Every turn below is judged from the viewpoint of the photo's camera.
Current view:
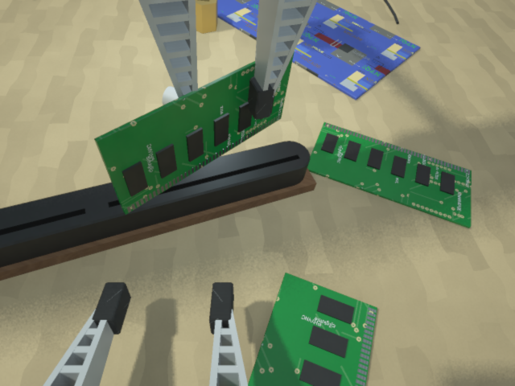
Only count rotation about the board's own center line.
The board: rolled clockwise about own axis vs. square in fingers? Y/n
No
